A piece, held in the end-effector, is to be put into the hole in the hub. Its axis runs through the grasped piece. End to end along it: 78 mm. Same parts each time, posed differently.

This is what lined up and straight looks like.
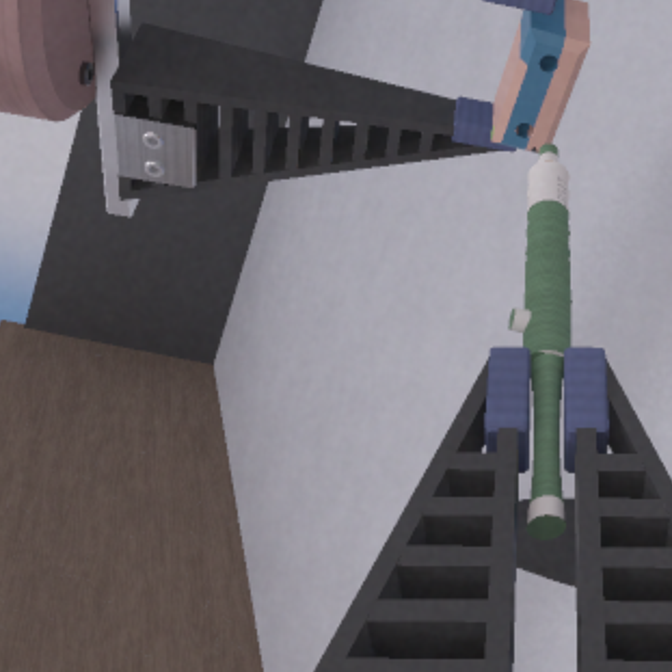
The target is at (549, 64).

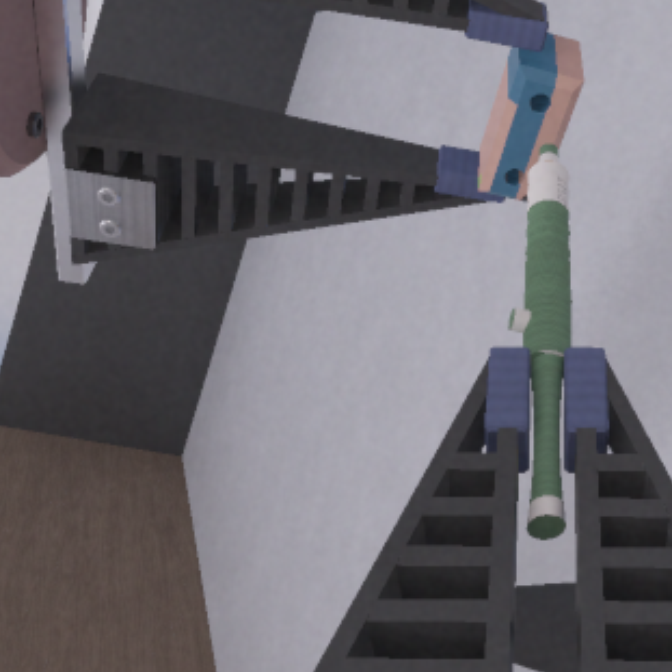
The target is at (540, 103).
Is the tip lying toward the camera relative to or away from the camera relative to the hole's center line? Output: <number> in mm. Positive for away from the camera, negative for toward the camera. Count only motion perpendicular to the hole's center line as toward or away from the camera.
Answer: 3.7

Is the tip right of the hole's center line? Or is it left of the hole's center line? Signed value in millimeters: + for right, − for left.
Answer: 1.0

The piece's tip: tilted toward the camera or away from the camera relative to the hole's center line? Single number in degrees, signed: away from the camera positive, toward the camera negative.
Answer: -5

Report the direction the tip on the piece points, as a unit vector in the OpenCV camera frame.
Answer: [0.01, -0.70, 0.72]

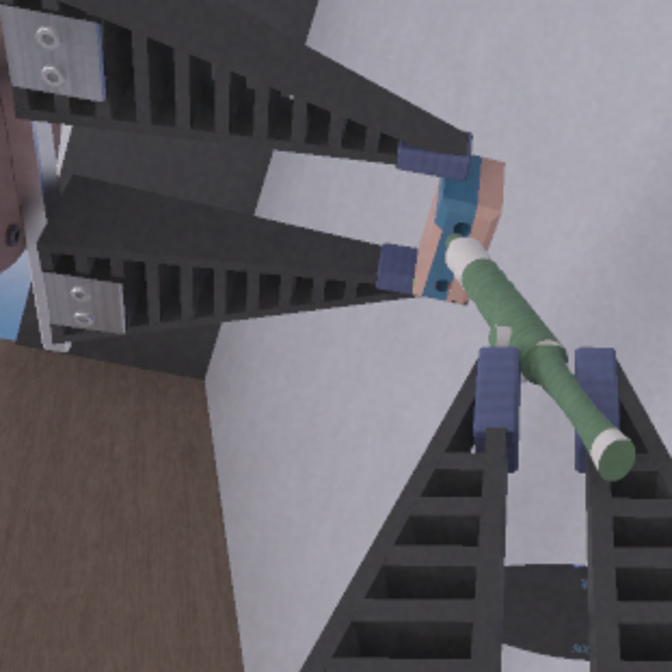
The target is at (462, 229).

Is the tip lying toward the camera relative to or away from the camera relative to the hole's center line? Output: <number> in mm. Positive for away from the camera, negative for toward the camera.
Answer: -10.2

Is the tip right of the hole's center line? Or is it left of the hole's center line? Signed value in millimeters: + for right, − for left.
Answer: -1.4

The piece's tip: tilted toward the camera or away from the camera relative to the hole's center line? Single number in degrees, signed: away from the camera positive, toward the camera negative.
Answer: 24

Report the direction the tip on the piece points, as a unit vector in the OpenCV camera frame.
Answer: [-0.33, -0.37, 0.87]

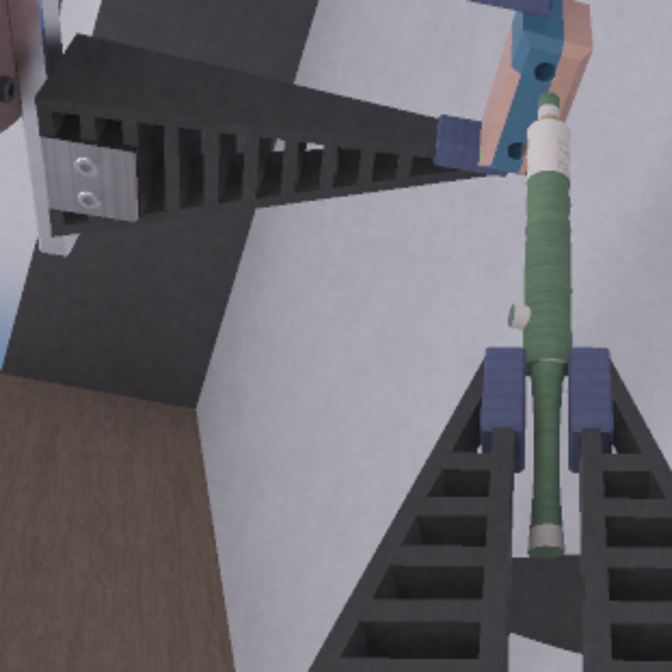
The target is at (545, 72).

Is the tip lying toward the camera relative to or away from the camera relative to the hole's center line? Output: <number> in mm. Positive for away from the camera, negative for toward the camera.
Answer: 1.9

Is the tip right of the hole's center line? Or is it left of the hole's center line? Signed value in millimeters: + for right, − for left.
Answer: 0.5

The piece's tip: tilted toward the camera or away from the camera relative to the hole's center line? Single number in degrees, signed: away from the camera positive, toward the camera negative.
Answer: -17

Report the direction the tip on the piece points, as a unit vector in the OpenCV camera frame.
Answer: [0.01, -0.86, 0.52]

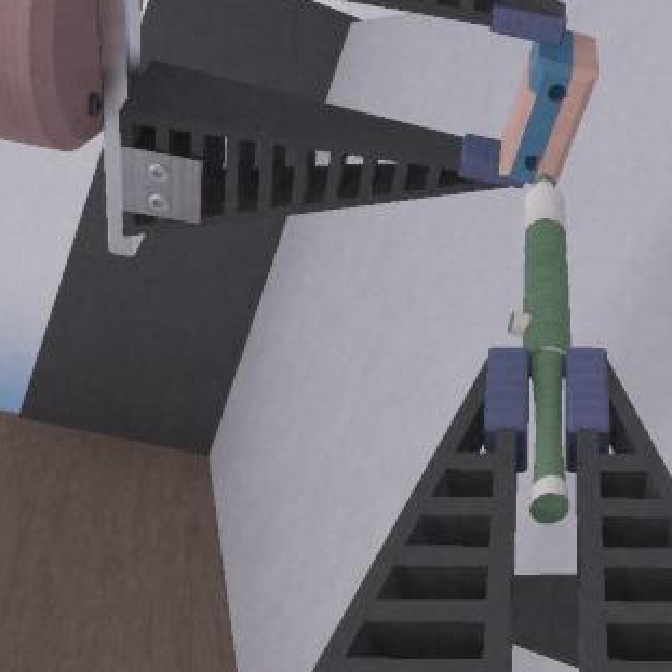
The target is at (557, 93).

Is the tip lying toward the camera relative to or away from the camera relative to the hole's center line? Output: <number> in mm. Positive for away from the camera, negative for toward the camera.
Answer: 4.8

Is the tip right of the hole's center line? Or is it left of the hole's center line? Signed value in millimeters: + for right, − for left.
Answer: -2.5

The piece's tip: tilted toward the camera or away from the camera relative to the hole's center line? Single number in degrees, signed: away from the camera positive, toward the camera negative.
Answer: 2

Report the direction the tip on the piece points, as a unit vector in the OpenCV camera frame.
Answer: [0.00, -0.60, 0.80]
